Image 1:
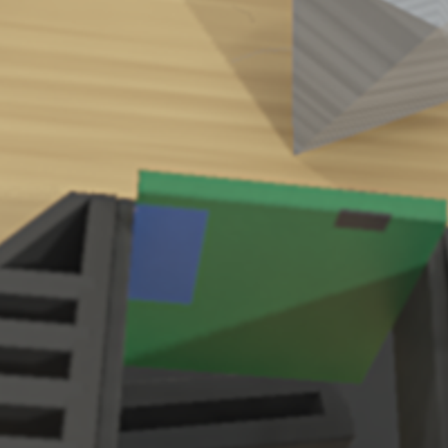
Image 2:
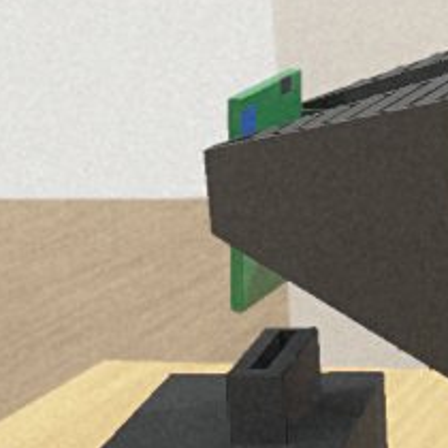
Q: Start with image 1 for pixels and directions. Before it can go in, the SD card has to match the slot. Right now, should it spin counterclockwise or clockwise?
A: counterclockwise
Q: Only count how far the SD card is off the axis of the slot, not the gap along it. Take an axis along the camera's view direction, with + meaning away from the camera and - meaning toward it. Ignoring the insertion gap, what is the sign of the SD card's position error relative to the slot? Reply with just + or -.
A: +
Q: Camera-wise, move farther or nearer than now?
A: Nearer
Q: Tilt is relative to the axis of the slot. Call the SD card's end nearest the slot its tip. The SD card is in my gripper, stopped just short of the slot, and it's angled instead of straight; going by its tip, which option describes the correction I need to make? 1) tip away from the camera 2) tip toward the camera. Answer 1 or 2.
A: 2
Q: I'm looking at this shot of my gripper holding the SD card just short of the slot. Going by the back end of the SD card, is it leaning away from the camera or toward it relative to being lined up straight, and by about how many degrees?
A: Toward the camera, 5.2°
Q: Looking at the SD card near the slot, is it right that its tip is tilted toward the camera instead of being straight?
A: No
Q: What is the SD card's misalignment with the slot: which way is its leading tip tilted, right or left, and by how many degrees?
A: Right, 2.2 degrees
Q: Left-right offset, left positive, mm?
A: -1 mm
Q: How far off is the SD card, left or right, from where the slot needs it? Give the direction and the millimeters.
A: 1 mm right
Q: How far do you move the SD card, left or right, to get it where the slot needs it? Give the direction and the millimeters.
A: 1 mm left
